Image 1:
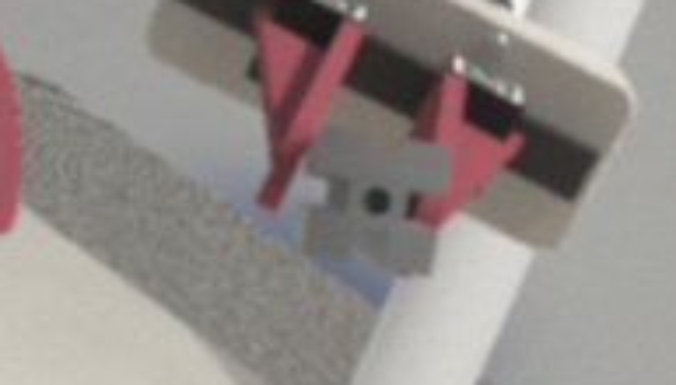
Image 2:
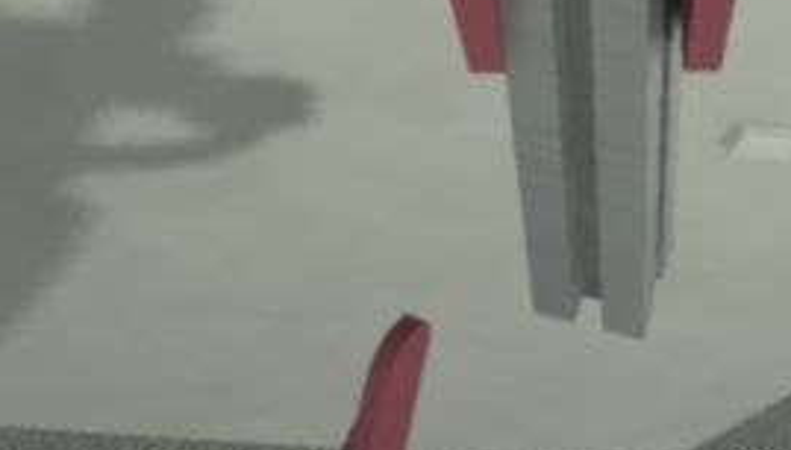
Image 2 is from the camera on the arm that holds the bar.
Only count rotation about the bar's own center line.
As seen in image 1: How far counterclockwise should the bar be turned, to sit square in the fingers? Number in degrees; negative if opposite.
-17

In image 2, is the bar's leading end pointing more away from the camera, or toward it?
away
